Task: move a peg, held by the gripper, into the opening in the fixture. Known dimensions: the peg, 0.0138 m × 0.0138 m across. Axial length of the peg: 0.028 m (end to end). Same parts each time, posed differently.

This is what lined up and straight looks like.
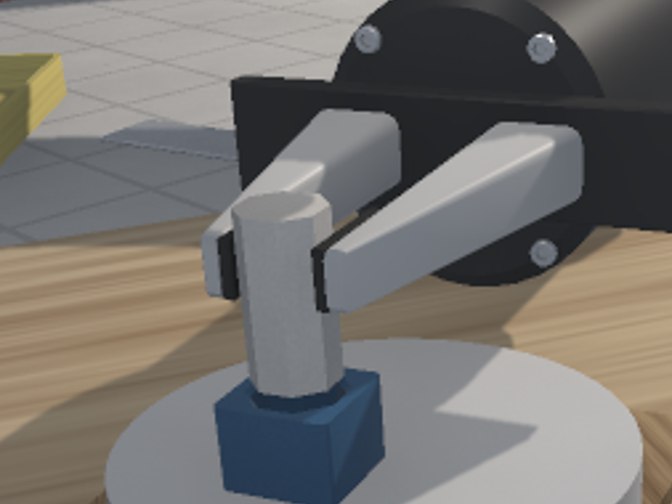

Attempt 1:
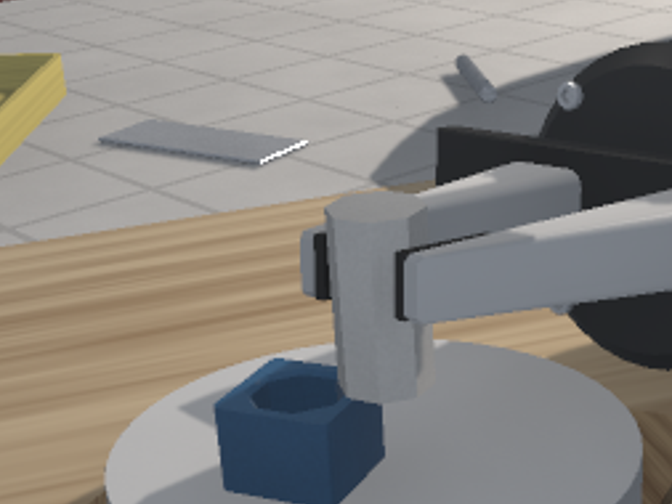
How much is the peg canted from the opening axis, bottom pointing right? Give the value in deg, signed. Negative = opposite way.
0
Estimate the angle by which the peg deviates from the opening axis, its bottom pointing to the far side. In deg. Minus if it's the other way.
0
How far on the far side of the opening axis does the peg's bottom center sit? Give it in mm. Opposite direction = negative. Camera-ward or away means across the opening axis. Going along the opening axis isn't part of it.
-8
